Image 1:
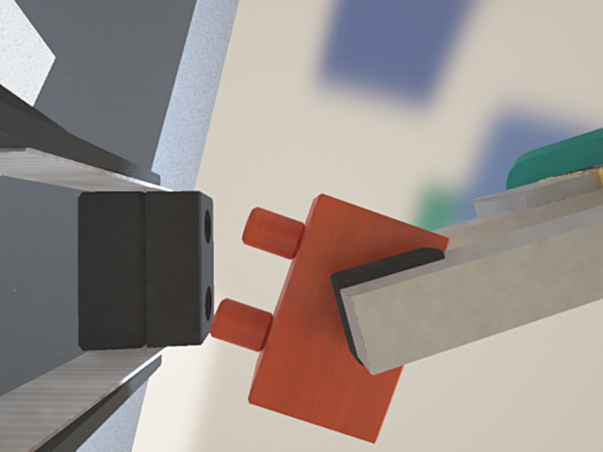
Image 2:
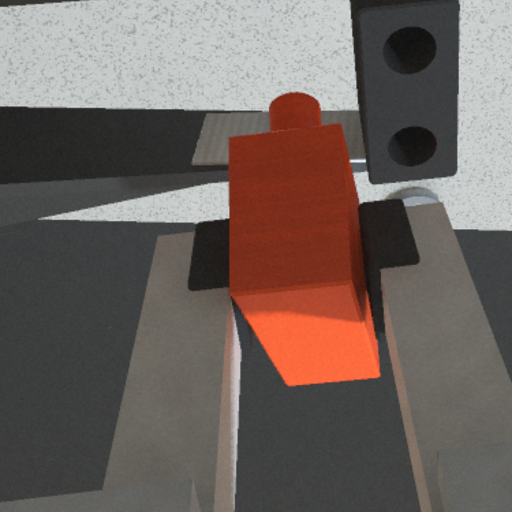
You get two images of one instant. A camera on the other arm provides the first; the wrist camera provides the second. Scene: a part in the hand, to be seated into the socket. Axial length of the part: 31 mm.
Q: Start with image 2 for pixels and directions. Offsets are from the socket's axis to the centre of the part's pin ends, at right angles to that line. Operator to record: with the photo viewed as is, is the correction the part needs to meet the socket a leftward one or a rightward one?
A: Rightward

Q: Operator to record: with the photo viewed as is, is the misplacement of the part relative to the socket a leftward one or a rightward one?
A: Leftward

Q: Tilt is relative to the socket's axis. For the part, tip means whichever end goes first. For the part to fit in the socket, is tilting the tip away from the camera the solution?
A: Yes

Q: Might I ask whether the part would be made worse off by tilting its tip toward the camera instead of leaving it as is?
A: Yes

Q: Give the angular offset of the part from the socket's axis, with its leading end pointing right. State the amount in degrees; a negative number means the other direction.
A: 3

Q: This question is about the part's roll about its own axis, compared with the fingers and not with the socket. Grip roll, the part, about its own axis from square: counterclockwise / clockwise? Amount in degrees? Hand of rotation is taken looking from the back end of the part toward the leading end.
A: 5° counterclockwise

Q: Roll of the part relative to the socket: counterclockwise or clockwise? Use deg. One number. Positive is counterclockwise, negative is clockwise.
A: 4

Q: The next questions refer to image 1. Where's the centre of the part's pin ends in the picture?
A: [231, 270]

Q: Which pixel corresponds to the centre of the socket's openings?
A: [208, 264]

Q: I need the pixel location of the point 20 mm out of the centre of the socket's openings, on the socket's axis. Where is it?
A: [298, 262]

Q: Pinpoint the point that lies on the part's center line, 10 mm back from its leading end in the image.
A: [286, 288]

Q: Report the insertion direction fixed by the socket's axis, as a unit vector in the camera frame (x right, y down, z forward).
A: [-1.00, 0.02, -0.09]

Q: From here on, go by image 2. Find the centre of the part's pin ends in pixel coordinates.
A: [305, 139]

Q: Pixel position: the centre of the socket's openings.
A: [411, 100]

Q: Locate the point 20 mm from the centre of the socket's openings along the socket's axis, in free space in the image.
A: [429, 185]

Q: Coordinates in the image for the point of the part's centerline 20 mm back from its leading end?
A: [310, 264]

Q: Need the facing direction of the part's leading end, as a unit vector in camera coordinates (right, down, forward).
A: [-0.05, -0.91, 0.41]

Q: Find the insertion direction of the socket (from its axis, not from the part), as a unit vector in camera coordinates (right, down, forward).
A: [-0.06, -0.71, 0.70]

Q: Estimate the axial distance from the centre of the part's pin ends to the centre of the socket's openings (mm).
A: 7.1

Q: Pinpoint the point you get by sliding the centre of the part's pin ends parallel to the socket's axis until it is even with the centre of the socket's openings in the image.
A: [303, 110]

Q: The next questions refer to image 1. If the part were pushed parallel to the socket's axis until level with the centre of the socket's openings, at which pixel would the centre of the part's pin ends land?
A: [189, 271]

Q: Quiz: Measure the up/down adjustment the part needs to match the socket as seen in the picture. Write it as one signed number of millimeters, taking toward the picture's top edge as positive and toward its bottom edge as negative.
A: +1.2 mm

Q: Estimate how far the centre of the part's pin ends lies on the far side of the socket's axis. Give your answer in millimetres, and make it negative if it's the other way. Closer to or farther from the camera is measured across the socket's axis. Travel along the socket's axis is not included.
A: -16.1
